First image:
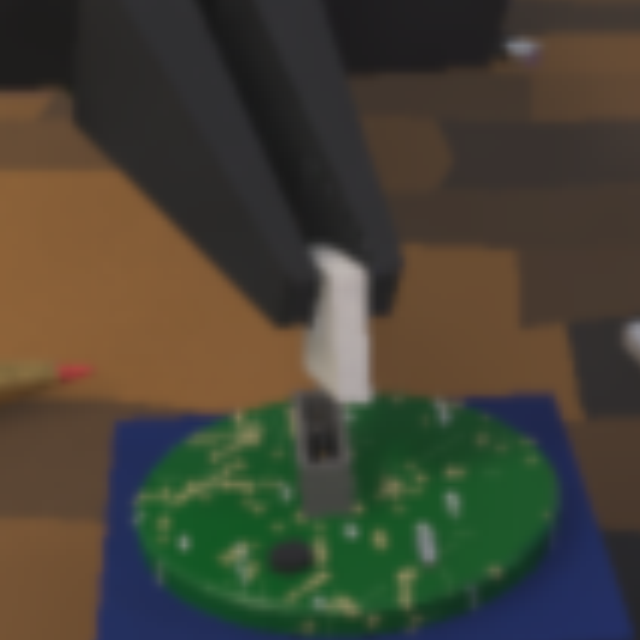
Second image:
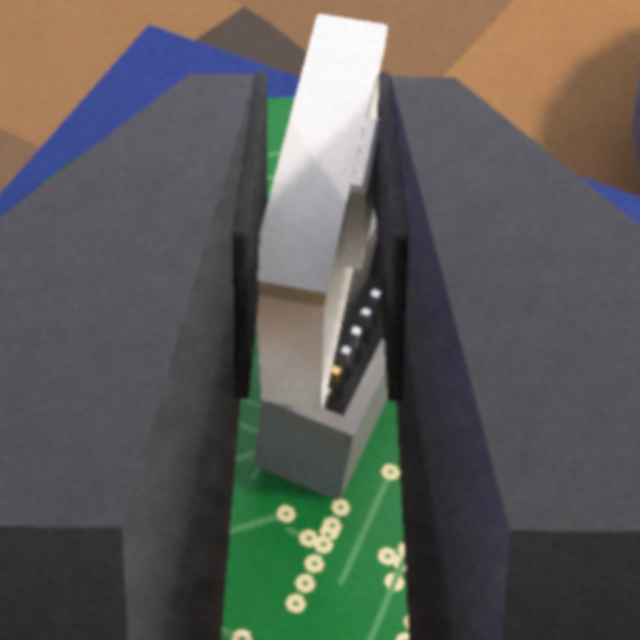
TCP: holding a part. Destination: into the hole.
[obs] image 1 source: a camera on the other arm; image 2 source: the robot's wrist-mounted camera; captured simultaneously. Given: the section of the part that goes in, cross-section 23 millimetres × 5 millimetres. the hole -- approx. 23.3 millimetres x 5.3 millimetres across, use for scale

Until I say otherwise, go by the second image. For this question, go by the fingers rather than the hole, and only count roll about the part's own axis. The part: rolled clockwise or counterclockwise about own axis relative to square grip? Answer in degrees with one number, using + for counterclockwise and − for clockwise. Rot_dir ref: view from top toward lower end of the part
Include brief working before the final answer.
Across its lower end, its midline runs from (291, 280) to (348, 290)
Square in the fingers, that would run from (290, 285) to (348, 286)
So it's rolled about 11° clockwise
Final answer: -11

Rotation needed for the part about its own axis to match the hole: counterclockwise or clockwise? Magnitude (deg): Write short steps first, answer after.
Across its lower end, its midline runs from (291, 280) to (348, 290)
Matched to the hole, that would run from (293, 275) to (346, 295)
So it's rolled about 12° counterclockwise
Final answer: 12 degrees clockwise

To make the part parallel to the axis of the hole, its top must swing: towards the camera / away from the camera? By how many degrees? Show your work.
If it were straight, the part would be seen about 43° from end-on
It's seen about 30° from end-on
Its top leans 43 - 30 = 13° towards the camera, so its lower end points away from the camera
Final answer: 13 degrees away

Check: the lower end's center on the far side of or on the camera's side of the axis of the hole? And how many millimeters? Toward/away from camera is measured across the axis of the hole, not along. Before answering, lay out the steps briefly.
The second image: lower end at (319, 285), hole at (363, 310)
The first image: lower end at (337, 386), hole at (320, 425)
Let g be the gap along the axis, d the offset away from the second image's camera, and s the offset to the right in the second image
s ≈ -4.1 mm
In the second image it looks 1.3 mm out along the axis: 0.67 g + 0.74 d + 0.02 s = 1.3
In the first image it looks 6.2 mm out along the axis: 0.88 g - 0.47 d - 0.12 s = 6.2
Solving: g = 5.0 mm, d = -2.7 mm
Final answer: 2.7 mm to the camera's side
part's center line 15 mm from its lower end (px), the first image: (331, 295)
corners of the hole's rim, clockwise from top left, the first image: (300, 393), (332, 391), (341, 460), (307, 462)
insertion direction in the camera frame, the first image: [-0.05, 0.82, 0.57]
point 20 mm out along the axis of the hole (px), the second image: (396, 145)
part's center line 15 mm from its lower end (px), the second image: (321, 188)
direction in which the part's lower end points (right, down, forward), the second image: [-0.02, 0.59, 0.81]
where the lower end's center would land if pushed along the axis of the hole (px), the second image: (313, 324)
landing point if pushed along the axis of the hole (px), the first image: (339, 413)

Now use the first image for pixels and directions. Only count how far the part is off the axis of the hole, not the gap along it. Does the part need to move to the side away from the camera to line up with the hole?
No

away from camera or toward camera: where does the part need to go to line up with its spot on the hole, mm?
toward camera, 3.7 mm
